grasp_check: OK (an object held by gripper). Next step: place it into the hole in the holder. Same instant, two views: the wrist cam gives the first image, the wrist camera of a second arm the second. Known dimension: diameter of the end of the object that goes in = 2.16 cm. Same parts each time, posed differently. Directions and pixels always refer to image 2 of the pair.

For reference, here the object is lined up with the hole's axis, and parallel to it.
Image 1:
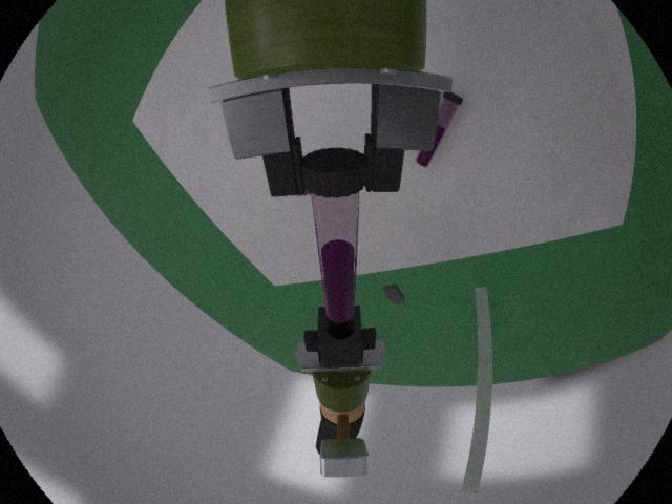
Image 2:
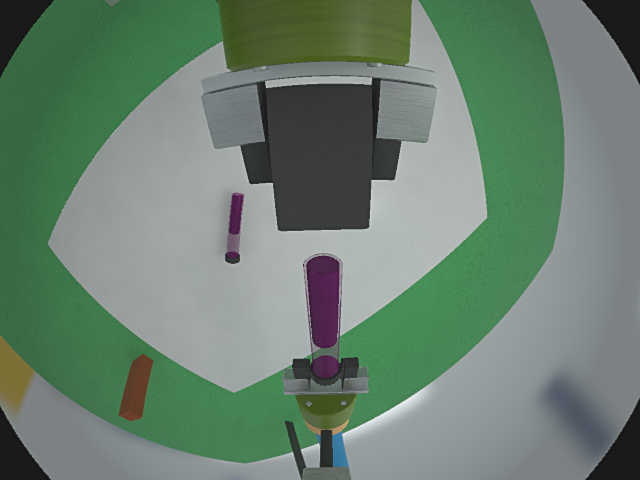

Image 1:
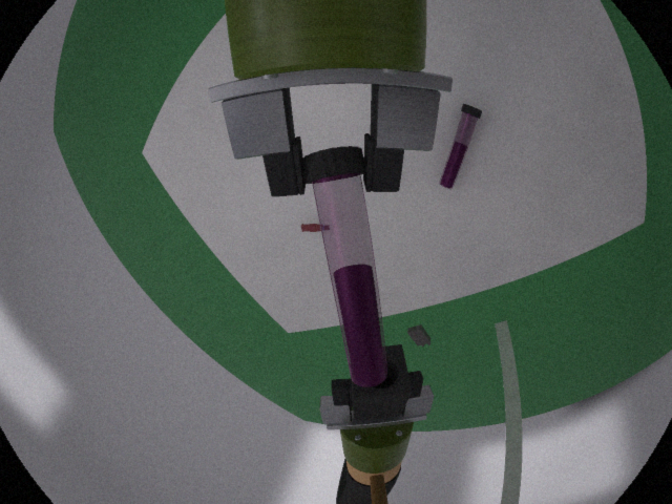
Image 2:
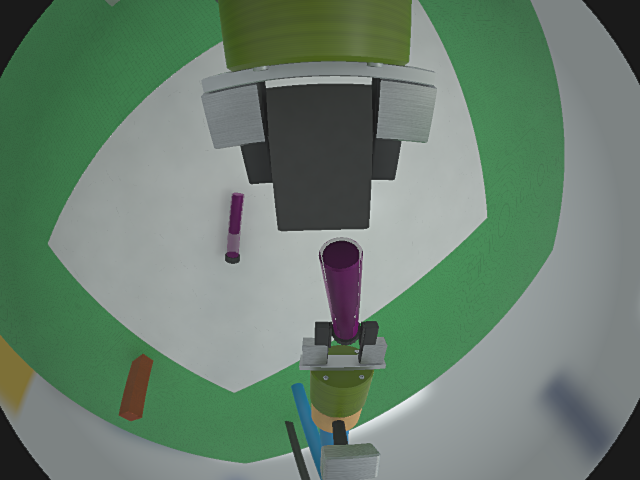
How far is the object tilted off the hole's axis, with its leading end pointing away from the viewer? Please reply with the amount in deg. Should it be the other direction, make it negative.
-21
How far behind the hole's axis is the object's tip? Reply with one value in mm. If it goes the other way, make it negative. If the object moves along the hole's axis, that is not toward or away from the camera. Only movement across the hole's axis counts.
-9
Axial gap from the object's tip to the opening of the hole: 15 mm

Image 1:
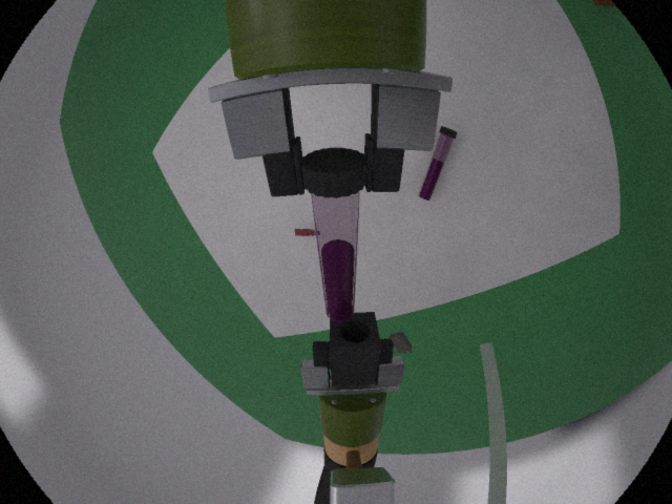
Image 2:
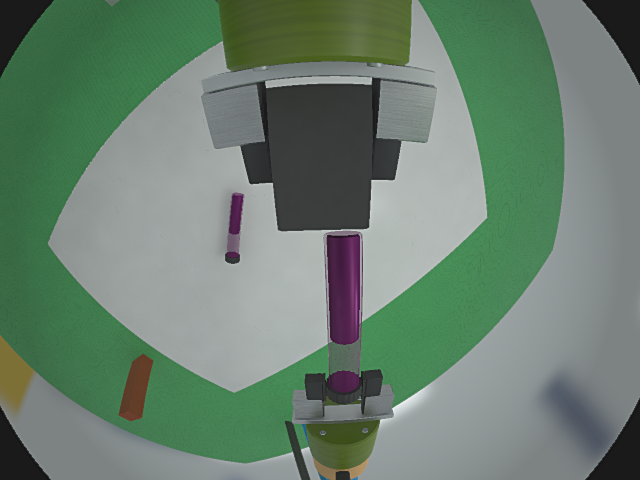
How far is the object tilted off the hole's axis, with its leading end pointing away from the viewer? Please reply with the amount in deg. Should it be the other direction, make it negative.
17
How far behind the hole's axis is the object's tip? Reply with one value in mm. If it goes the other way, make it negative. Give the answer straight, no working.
9
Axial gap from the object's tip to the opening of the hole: 13 mm

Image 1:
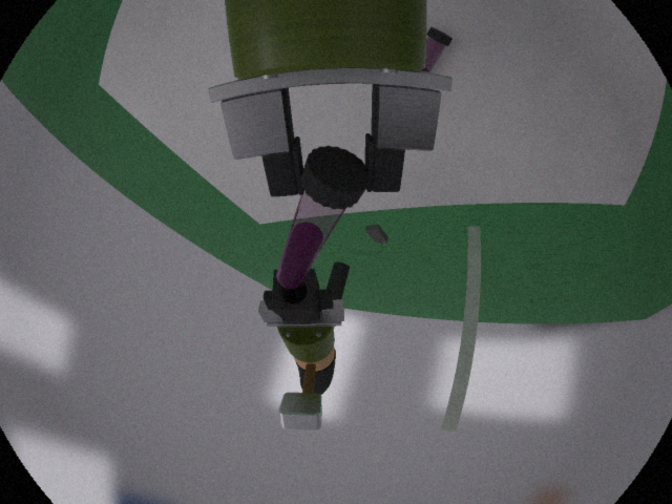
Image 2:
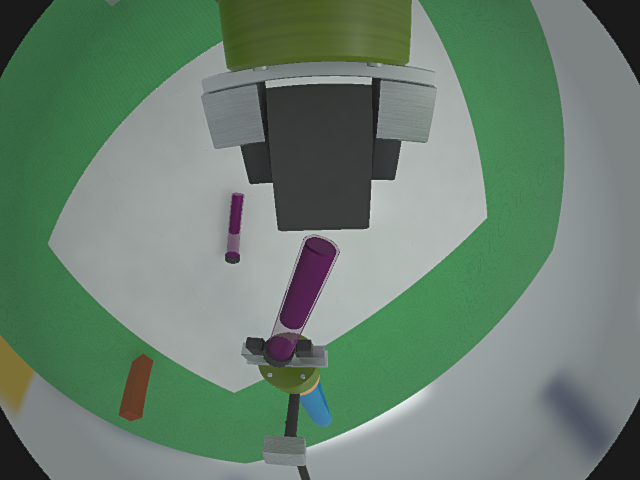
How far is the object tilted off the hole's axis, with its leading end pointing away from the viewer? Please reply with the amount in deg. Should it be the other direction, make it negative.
-2
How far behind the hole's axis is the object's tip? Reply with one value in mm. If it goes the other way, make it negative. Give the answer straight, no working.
6
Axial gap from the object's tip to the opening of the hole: 19 mm
